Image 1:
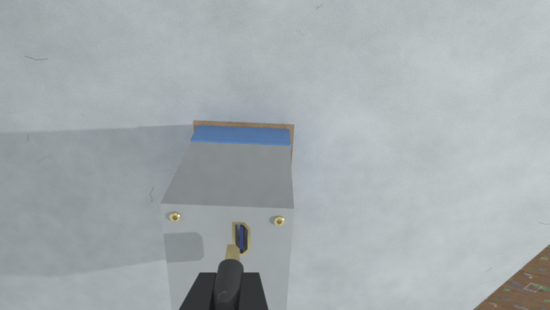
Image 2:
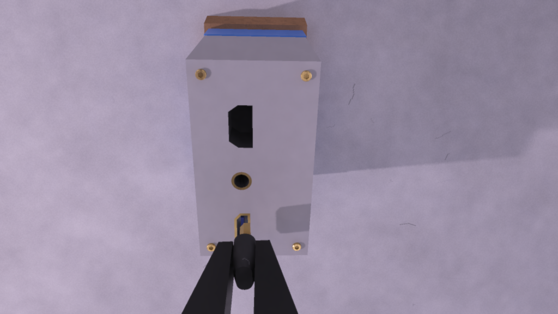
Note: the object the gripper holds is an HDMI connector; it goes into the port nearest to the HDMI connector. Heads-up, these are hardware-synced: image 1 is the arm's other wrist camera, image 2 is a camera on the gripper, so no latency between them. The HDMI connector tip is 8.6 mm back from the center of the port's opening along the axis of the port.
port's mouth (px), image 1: (241, 239)
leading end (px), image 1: (234, 258)
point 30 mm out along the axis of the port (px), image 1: (233, 297)
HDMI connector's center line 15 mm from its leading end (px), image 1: (229, 288)
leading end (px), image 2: (245, 235)
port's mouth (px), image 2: (242, 228)
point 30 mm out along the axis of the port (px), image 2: (239, 274)
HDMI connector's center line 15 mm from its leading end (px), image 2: (244, 258)
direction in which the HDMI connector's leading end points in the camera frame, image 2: [-0.05, -0.43, 0.90]
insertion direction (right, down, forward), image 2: [-0.04, -0.43, 0.90]
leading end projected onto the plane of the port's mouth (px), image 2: (246, 224)
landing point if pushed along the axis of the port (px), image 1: (236, 243)
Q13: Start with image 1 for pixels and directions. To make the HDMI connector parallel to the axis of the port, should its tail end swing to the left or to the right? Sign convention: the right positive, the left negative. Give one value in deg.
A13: 0
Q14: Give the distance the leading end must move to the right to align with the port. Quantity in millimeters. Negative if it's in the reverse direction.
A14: 1.6
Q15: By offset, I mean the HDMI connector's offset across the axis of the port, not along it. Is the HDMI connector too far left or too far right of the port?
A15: left
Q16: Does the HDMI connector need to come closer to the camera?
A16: Yes.
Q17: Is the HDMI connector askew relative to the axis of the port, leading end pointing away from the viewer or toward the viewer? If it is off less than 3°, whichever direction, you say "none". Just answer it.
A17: none
